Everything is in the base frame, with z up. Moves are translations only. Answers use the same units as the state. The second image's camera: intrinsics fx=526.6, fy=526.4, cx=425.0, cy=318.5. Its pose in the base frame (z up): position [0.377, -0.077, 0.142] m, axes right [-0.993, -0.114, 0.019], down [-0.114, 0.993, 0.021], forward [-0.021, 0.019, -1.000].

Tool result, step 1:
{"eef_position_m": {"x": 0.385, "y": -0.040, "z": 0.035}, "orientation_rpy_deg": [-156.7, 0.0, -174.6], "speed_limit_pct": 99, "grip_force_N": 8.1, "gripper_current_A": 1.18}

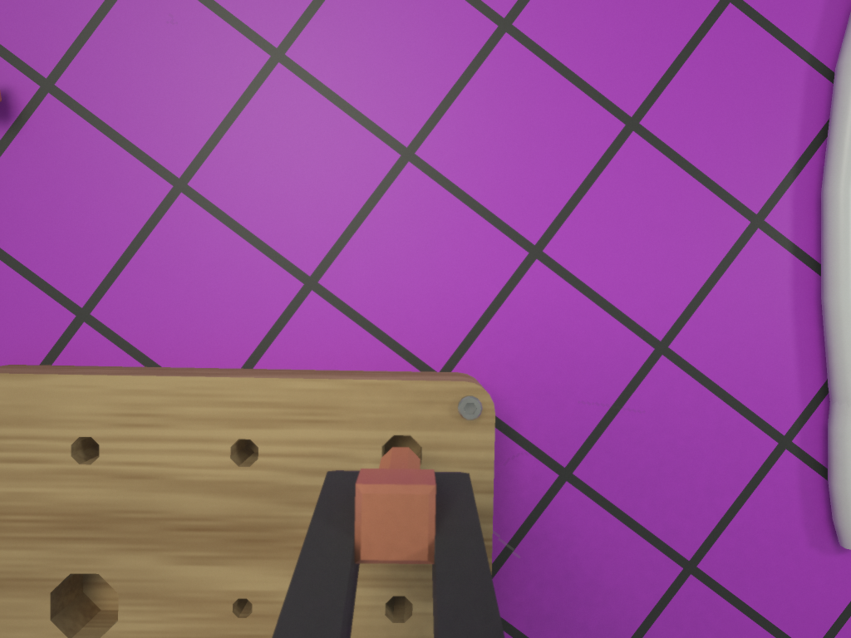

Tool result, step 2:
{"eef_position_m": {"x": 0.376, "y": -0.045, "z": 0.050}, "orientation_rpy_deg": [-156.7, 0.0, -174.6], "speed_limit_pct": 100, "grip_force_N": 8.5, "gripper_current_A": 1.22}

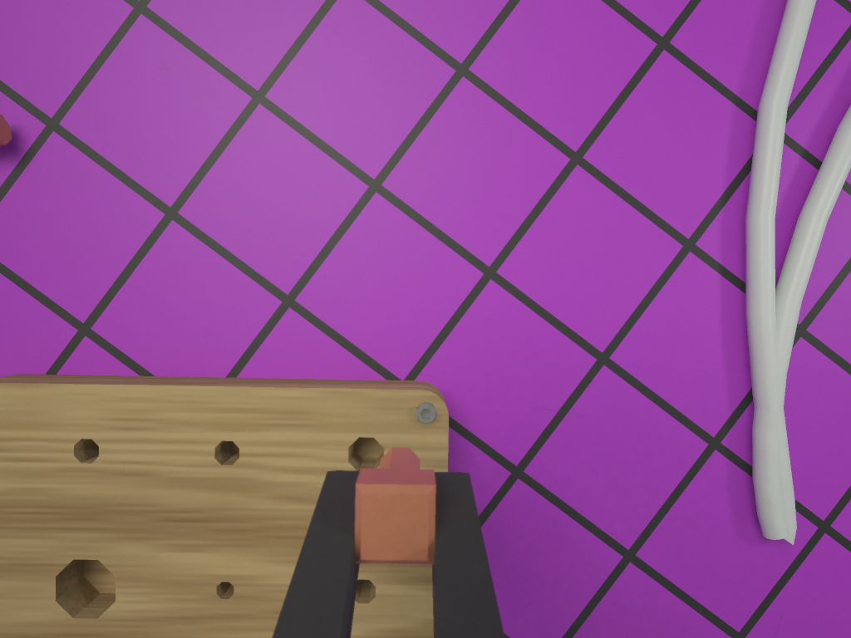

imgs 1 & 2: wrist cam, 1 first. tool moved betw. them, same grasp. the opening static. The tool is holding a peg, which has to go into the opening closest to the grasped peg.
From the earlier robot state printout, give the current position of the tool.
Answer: {"x": 0.376, "y": -0.045, "z": 0.050}

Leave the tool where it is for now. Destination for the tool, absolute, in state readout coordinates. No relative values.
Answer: {"x": 0.376, "y": -0.045, "z": 0.050}
